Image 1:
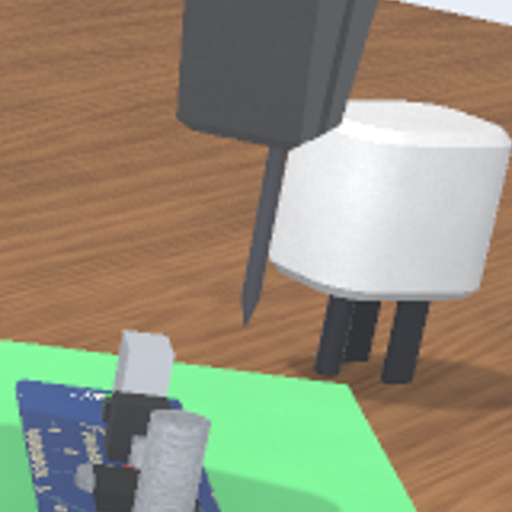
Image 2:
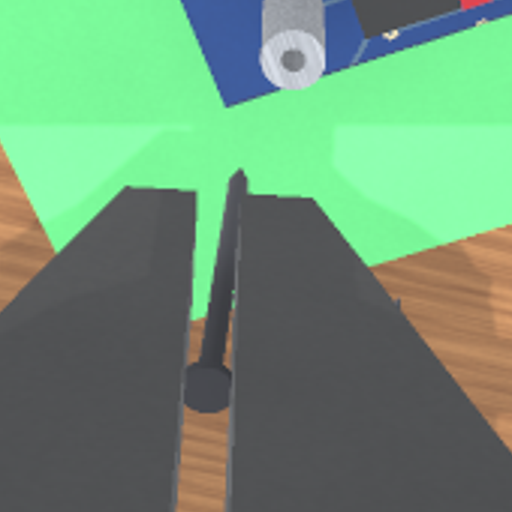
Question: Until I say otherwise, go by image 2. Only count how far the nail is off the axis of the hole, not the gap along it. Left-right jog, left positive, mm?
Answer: -4.7 mm

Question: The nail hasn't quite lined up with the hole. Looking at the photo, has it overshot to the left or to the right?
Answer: It has overshot to the left.

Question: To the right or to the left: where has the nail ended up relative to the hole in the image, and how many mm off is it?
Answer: To the left, 4.7 mm

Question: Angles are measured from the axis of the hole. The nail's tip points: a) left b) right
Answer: b

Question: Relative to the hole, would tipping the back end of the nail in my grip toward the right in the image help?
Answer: Yes

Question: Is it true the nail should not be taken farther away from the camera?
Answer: Yes
